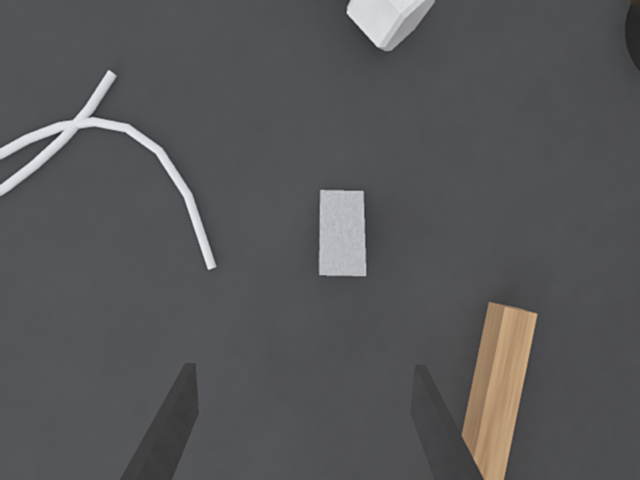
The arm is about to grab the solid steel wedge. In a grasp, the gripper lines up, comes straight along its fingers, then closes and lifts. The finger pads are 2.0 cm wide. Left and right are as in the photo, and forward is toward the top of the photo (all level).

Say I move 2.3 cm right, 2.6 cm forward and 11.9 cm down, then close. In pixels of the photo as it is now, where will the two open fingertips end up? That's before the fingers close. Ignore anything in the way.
(285, 279) and (398, 280)

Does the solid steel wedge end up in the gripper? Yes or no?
Yes

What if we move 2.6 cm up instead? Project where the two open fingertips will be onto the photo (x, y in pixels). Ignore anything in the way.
(171, 421) and (436, 421)

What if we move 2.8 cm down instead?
(217, 361) and (394, 362)

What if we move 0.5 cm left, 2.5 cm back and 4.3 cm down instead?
(214, 405) and (376, 406)

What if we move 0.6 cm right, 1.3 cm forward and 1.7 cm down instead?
(225, 338) and (414, 340)

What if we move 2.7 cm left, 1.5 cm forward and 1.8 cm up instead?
(89, 361) and (340, 363)

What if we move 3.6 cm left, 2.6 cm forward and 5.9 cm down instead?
(159, 290) and (309, 292)
